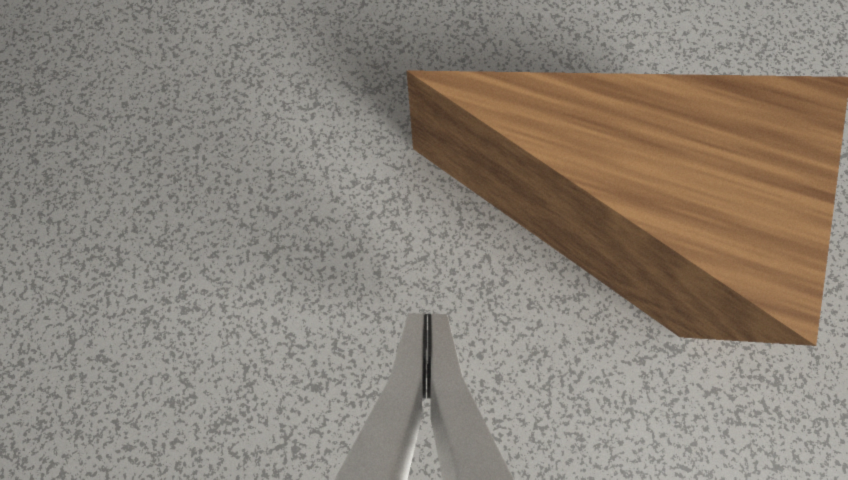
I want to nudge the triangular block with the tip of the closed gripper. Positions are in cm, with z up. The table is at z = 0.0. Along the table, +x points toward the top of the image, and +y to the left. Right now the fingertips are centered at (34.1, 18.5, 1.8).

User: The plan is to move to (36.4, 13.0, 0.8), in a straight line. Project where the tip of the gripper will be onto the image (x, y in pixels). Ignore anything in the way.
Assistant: (598, 258)

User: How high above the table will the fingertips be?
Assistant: 0.8 cm

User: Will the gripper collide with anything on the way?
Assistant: Yes

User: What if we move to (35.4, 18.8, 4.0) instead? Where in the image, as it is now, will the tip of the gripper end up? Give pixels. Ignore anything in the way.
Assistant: (413, 275)

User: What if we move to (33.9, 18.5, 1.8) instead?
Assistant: (427, 341)
